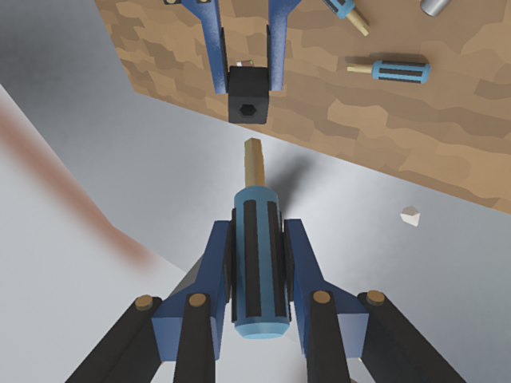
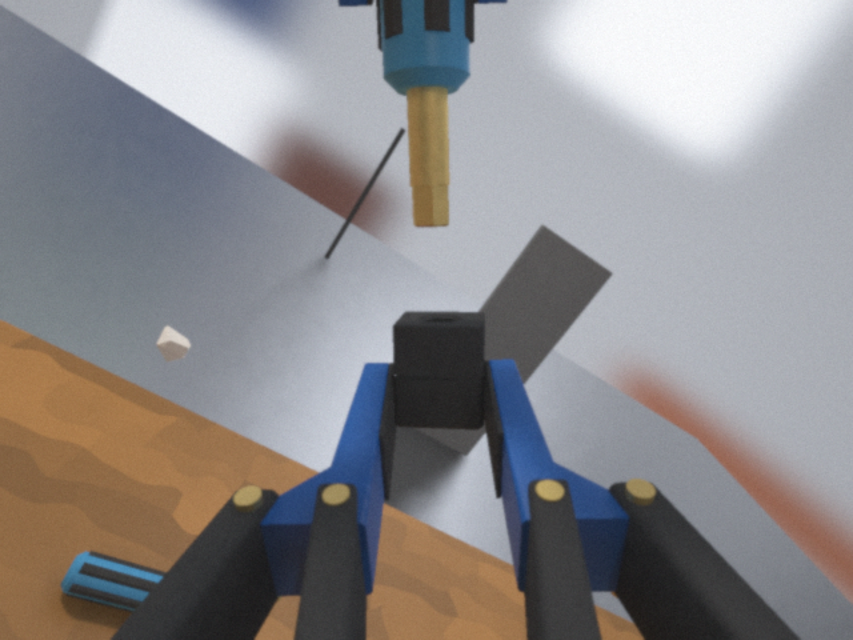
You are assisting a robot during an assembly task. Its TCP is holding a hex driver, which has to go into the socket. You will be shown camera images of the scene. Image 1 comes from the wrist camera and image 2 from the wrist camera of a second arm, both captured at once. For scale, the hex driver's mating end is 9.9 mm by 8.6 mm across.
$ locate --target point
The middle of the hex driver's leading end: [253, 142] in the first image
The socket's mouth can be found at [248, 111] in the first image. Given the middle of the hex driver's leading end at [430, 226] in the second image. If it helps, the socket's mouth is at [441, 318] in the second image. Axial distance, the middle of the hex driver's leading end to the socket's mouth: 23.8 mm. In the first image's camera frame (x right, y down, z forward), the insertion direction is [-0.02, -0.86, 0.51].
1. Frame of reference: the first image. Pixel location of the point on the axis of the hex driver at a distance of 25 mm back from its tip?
[255, 181]
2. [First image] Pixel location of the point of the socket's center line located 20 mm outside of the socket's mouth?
[248, 138]
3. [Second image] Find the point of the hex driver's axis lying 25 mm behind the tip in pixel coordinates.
[428, 122]
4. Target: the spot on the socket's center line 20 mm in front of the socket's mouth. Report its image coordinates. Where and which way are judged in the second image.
[441, 241]
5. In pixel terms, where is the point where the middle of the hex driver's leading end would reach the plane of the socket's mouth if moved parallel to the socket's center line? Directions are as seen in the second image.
[431, 318]
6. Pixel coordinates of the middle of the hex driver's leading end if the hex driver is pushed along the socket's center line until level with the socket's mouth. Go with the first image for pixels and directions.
[252, 110]
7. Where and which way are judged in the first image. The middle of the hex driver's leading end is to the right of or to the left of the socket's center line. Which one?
Right
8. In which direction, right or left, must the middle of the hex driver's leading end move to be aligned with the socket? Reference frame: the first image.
Left
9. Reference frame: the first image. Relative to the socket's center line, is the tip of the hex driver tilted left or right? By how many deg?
1° left
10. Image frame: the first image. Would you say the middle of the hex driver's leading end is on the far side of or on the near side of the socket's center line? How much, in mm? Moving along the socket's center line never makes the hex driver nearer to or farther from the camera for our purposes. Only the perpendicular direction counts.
1 mm to the near side
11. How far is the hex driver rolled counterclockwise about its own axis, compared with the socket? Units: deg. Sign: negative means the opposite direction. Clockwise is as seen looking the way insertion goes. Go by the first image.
-16
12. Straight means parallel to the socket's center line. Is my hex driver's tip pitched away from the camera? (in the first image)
Yes.
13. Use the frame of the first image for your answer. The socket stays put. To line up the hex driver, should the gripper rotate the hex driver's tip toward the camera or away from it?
Rotate the tip 2° toward the camera.
